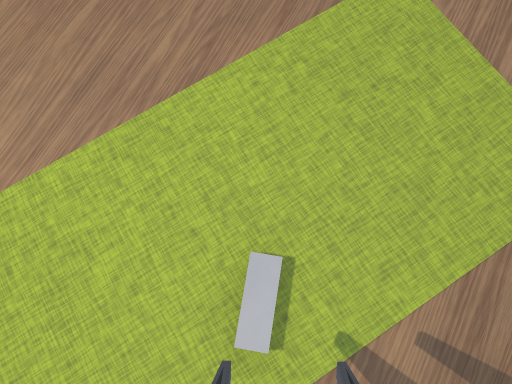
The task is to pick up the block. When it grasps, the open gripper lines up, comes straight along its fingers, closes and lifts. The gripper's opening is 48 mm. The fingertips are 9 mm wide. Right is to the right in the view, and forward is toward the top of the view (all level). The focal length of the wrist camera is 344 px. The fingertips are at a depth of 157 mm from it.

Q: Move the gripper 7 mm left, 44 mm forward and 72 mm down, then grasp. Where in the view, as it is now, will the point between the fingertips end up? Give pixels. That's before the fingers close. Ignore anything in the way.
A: (265, 274)

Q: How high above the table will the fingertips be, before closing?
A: 17 mm

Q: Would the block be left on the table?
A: Yes

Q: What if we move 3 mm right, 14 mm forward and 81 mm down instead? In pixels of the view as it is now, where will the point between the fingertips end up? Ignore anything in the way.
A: (280, 318)

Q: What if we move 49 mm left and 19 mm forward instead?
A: (179, 324)
